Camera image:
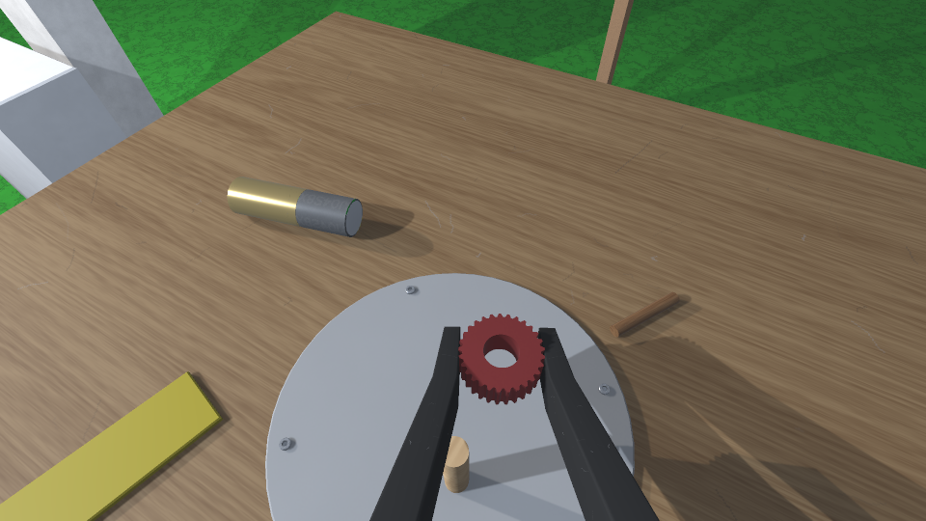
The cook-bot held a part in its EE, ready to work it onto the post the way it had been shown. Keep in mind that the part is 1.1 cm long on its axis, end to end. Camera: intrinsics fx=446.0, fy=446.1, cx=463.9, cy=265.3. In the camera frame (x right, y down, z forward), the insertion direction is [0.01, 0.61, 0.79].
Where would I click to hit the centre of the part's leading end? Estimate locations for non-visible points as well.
(499, 364)
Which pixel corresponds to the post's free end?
(454, 451)
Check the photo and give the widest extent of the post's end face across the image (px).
31 px
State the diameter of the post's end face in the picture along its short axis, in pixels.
30 px
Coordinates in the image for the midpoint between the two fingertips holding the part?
(498, 342)
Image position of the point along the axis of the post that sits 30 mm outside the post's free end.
(450, 418)
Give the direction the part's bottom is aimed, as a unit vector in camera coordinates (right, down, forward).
[0.01, 0.61, 0.79]
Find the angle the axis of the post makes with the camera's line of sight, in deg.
15°
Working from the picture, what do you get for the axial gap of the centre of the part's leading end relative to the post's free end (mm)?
1.1 mm
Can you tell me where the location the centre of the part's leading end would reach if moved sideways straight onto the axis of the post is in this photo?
(454, 450)
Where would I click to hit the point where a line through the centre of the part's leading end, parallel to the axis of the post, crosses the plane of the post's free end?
(499, 366)
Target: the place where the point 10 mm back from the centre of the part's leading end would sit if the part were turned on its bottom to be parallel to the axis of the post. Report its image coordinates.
(501, 351)
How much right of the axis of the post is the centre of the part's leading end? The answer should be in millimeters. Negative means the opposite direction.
13.6
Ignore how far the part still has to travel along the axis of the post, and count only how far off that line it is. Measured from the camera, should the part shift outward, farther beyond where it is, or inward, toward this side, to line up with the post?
Inward
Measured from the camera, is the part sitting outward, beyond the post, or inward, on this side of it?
Outward
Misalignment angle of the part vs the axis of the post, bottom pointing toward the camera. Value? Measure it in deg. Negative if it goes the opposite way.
0
